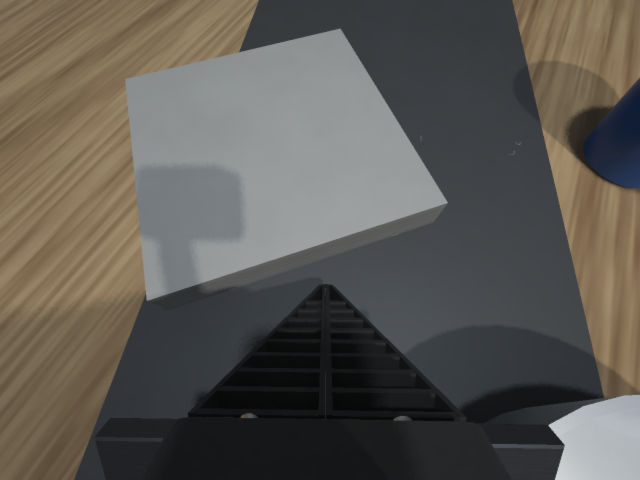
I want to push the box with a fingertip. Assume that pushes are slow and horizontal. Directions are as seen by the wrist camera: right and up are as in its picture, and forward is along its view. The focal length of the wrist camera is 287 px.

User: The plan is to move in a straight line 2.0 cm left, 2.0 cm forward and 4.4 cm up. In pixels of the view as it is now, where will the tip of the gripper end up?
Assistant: (292, 215)

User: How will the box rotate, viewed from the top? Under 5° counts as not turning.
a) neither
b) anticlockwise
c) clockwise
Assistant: a
